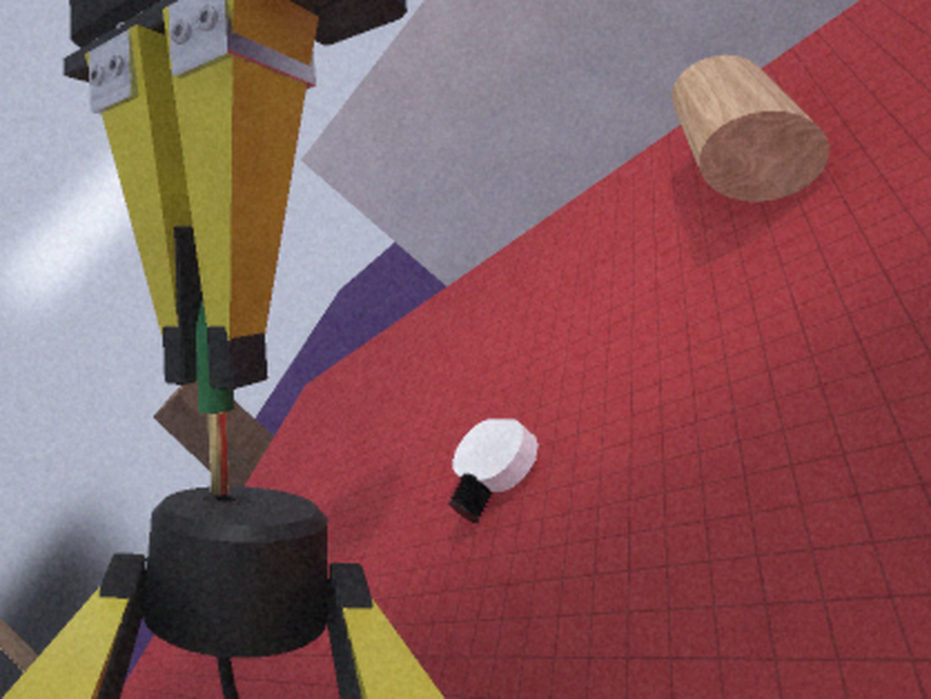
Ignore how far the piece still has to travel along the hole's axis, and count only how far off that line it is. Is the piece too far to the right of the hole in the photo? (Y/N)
N

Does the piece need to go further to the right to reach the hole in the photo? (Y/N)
Y

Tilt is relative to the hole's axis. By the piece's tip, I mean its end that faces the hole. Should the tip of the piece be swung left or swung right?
It should be swung left.

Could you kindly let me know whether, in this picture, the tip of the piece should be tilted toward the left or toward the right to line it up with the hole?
The tip should be tilted toward the left.

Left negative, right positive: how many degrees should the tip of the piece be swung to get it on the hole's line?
-6°
